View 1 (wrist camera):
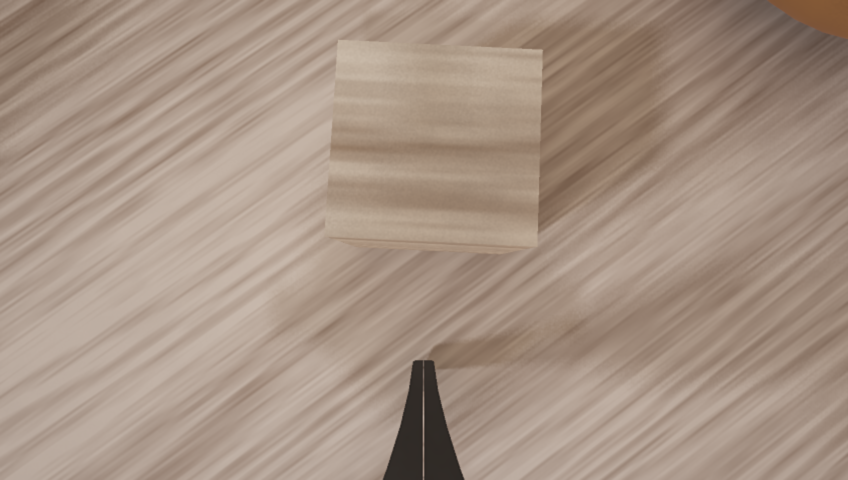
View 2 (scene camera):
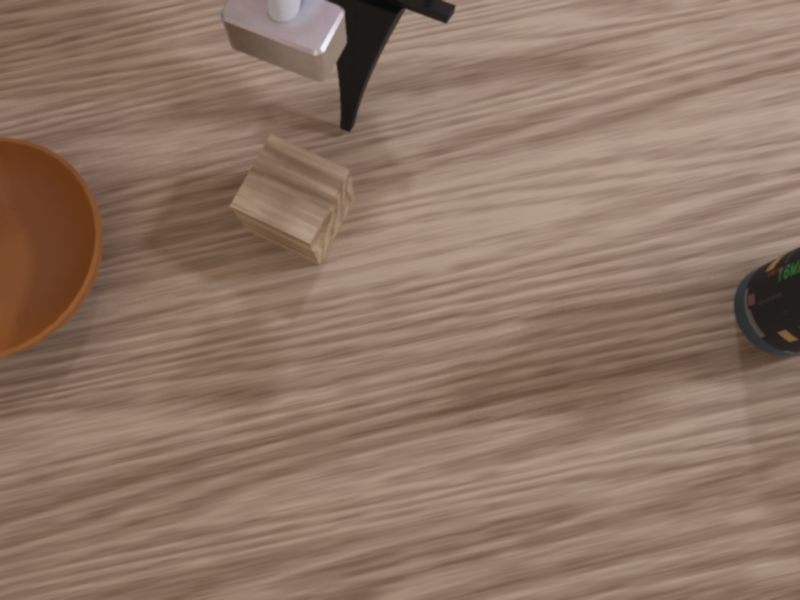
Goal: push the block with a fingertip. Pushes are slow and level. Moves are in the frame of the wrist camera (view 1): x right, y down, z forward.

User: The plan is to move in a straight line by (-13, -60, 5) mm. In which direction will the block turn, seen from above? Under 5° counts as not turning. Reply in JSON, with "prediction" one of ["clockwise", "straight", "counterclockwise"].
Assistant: {"prediction": "clockwise"}

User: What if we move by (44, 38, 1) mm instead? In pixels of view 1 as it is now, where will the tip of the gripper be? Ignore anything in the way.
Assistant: (537, 464)

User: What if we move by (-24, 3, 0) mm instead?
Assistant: (361, 374)

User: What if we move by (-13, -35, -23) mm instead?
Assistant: (382, 281)

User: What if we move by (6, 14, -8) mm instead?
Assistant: (438, 413)
